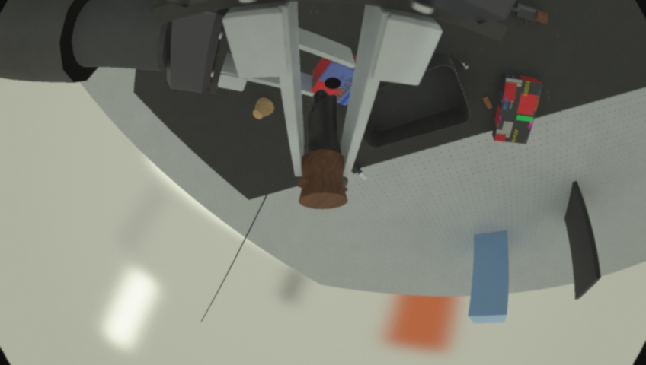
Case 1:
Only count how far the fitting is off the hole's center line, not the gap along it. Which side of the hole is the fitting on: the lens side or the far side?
the lens side
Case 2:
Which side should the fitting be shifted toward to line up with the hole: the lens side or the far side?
the far side
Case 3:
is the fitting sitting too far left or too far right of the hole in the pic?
too far left
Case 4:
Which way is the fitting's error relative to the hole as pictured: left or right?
Left
